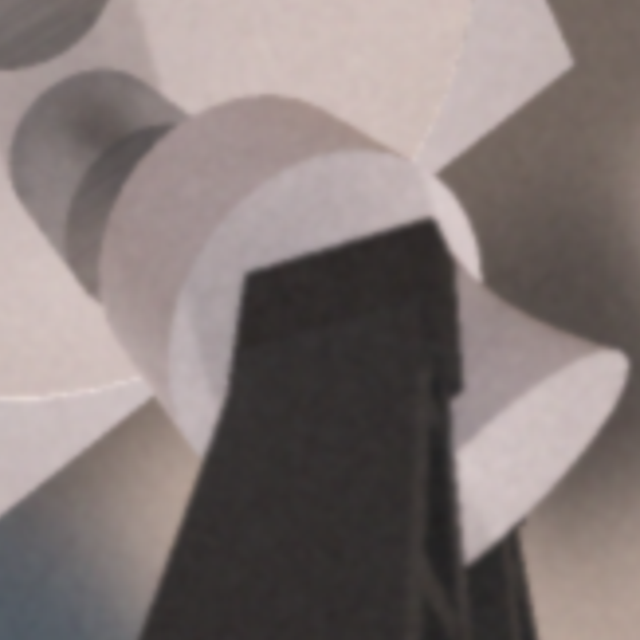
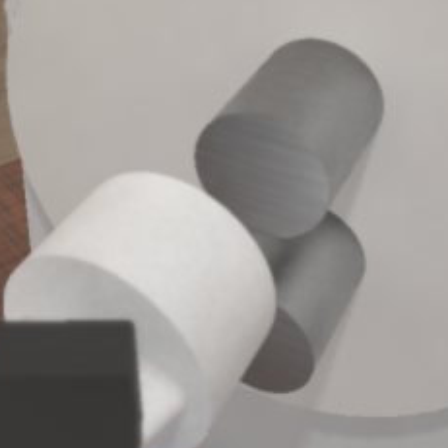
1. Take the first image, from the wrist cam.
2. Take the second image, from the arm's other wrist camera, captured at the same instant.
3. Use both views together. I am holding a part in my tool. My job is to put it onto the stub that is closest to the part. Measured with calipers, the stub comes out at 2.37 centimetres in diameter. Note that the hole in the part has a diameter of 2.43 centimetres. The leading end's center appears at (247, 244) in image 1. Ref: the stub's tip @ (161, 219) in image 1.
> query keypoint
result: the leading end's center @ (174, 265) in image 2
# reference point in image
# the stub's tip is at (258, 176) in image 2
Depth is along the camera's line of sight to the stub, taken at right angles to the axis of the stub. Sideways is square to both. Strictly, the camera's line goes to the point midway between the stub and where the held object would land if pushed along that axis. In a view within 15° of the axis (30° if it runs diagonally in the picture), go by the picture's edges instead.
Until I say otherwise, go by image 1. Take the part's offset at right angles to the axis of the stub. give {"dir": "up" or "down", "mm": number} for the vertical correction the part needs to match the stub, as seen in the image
{"dir": "down", "mm": 5}
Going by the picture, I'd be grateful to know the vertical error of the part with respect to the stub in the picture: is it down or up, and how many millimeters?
Up, 5 mm
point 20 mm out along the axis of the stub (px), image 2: (204, 247)
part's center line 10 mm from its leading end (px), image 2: (140, 307)
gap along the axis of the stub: 22 mm
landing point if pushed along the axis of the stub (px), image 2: (237, 185)
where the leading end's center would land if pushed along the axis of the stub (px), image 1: (175, 179)
